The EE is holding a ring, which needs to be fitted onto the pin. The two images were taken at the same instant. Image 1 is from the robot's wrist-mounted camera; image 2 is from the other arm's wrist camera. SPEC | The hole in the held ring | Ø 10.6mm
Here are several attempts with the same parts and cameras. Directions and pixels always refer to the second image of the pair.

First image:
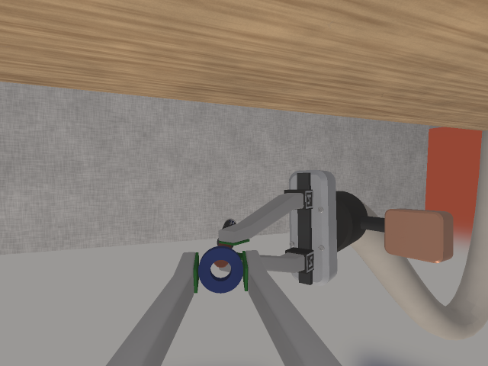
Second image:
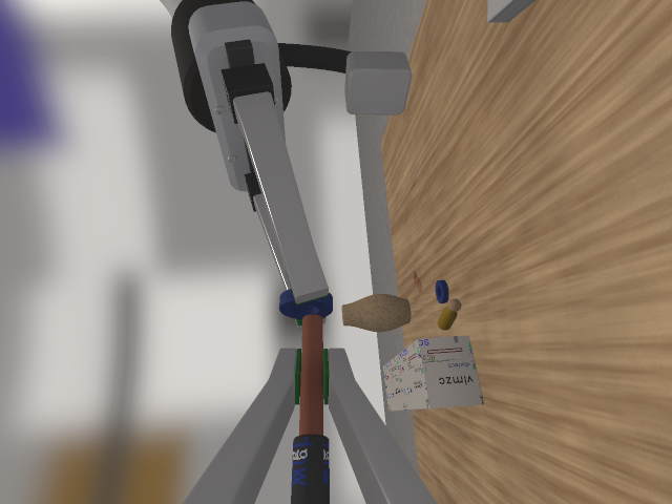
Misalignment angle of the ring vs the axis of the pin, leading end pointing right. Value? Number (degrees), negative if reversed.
0
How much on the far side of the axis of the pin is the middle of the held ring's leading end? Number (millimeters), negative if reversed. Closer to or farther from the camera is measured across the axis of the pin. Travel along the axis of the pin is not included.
0
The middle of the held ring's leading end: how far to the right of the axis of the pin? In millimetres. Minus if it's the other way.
-3
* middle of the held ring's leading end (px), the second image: (306, 310)
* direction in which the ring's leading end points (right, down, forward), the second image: [0.01, 0.86, -0.52]
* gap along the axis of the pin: 3 mm

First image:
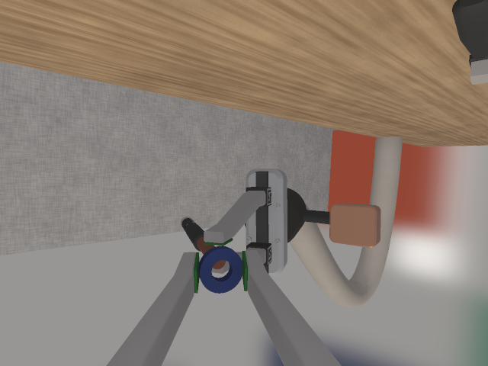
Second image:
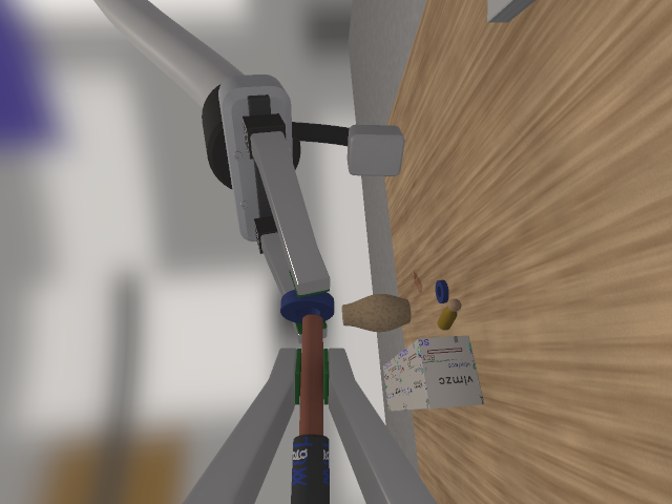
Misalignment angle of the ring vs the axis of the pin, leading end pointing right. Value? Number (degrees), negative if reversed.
0
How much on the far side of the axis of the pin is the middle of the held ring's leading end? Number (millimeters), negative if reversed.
0
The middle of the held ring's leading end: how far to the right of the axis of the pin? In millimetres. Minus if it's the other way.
-2
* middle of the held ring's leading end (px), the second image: (307, 313)
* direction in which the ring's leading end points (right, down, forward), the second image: [0.01, 0.82, -0.58]
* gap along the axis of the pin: 2 mm

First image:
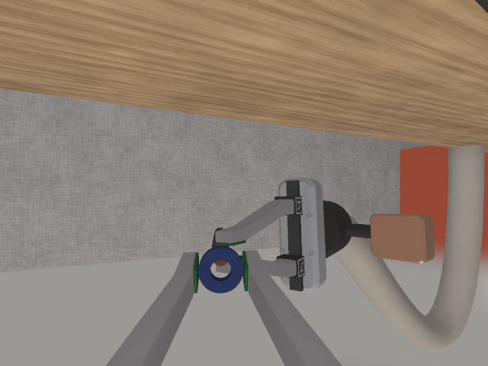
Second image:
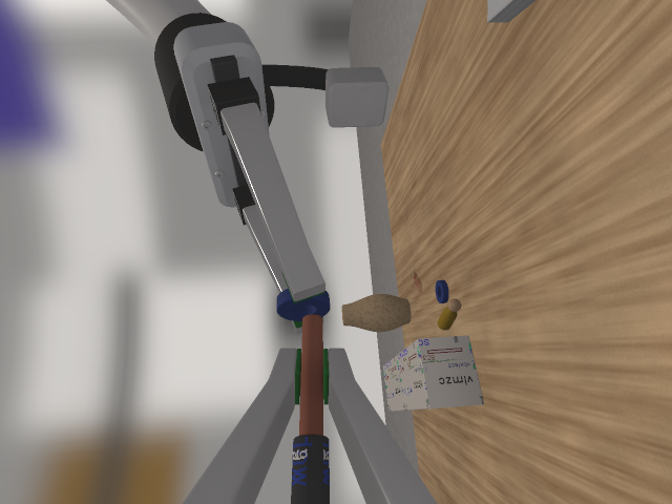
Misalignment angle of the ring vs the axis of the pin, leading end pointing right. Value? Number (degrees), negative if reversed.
+4
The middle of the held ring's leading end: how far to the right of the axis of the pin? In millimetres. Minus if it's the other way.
-4
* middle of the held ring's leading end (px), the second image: (303, 310)
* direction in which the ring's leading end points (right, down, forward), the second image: [0.08, 0.81, -0.57]
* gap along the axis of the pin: 3 mm

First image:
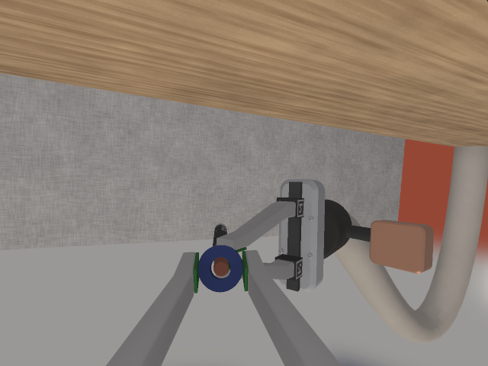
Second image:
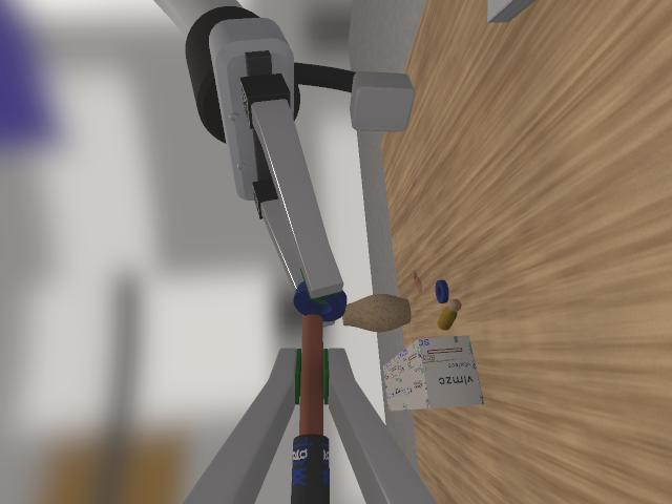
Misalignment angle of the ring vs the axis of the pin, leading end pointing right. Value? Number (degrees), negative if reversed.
-12
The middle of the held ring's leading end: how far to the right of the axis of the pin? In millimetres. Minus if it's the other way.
+2
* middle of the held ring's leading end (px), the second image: (318, 306)
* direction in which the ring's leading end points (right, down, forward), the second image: [-0.19, 0.70, -0.69]
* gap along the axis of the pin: 5 mm
